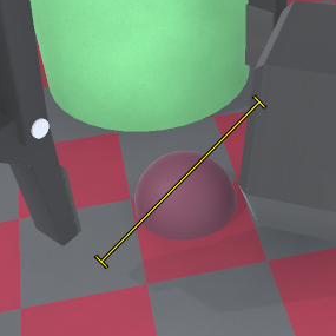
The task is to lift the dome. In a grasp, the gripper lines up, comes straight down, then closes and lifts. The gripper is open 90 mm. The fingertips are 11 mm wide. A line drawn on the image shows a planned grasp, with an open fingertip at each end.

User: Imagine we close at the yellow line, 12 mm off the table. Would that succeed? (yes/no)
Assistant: no
